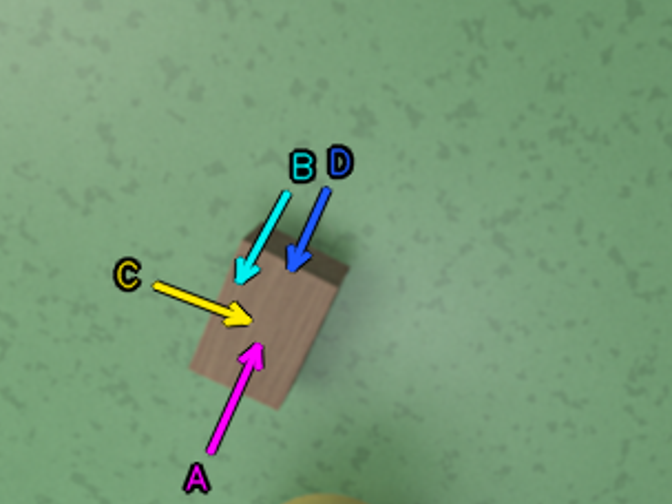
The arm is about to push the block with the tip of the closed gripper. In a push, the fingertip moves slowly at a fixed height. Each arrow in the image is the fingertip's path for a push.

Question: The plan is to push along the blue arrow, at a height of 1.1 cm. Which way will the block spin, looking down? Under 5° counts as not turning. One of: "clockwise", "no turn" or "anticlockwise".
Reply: no turn
